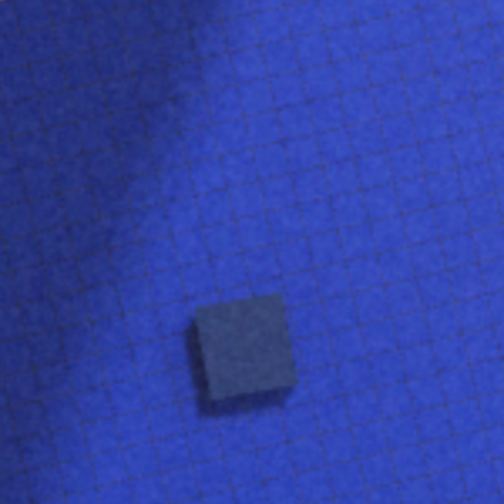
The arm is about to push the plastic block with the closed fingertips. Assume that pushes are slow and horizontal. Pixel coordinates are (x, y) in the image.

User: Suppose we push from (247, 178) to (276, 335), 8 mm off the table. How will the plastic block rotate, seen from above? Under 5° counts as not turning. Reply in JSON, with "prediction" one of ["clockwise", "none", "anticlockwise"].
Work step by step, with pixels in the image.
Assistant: In the image, it goes mostly down.
The center of mass is at (247, 345).
The push's line passes right of the center of mass.
Pushing down, right of the center of mass, turns it clockwise.
Answer: {"prediction": "clockwise"}
